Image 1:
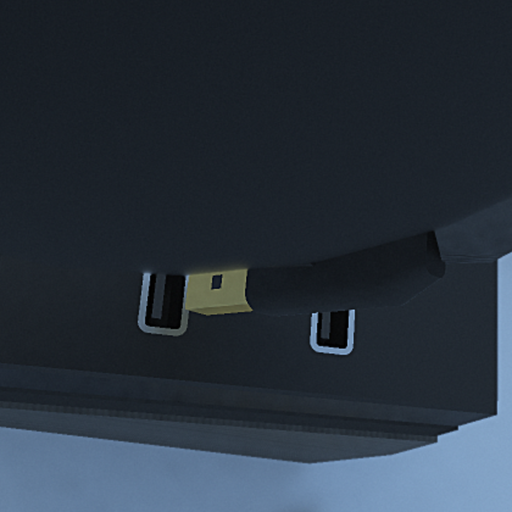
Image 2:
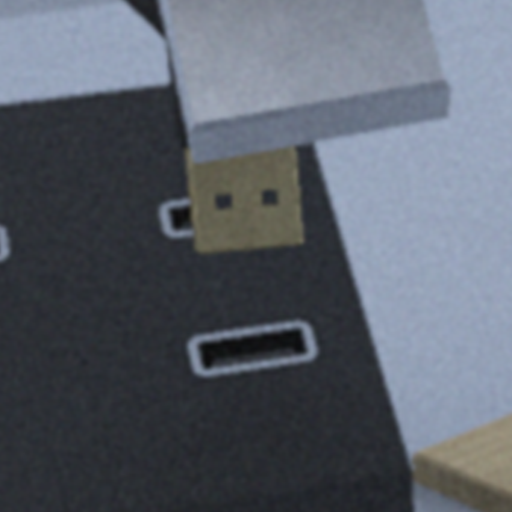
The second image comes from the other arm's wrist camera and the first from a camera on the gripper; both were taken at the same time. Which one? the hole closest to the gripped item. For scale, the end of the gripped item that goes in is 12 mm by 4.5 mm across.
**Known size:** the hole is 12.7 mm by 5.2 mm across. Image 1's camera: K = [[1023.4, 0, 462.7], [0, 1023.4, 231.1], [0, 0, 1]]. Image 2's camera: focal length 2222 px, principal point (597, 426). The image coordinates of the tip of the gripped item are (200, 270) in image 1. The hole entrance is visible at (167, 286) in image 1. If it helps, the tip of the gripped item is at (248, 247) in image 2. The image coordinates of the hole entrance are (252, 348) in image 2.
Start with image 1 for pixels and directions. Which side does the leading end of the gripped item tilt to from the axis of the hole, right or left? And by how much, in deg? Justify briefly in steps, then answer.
Leading end at (200, 270)
30 mm back along its center line: (374, 249)
If it were straight, that would be at (258, 202)
The difference has a component of 131.8 px right
At about 8.11 px/mm, that's 131.8 / 8.11 = 16.3 mm
Its tail end leans asin(16.3 / 30) = 33° that way, so its leading end points left
Answer: 33 degrees left

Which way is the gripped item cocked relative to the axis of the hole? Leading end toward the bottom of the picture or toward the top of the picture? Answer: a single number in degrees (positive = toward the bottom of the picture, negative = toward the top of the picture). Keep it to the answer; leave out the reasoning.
-4

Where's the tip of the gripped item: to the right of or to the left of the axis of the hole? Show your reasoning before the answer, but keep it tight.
Leading end at (200, 270), hole at (167, 286)
Gap along the axis ≈ 13.5 mm
Pushed straight in, it lands at (180, 293)
Its miss has a component of 14.3 px right
Scale that way ≈ 6.81 px/mm
Offset = 14.3 / 6.81 = 2.1 mm
Answer: Right

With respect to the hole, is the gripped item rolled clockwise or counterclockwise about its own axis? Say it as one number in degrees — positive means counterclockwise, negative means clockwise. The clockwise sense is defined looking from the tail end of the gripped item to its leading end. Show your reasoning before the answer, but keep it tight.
Across its leading end, its midline runs from (195, 312) to (205, 228)
Matched to the hole, that would run from (194, 312) to (205, 229)
So it's rolled about 1° counterclockwise
Answer: +1

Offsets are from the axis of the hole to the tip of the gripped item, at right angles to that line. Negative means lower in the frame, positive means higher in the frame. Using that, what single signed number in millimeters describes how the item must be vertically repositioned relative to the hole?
+0.8 mm

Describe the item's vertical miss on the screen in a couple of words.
Too far down
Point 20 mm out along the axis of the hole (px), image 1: (195, 250)
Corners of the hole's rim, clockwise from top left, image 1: (154, 243), (188, 248), (180, 330), (144, 325)
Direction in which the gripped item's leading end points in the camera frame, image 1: [-0.85, 0.11, 0.51]
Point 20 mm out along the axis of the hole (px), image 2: (241, 215)
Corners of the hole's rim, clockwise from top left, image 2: (195, 342), (301, 326), (309, 354), (202, 371)
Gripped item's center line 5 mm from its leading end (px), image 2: (244, 204)
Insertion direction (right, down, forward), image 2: [-0.04, 0.72, 0.69]
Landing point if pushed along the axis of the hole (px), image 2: (256, 336)

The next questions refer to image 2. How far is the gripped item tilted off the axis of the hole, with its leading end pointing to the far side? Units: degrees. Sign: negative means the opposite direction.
-33

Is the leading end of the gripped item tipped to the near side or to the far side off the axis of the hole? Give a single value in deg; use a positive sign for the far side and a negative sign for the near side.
-33
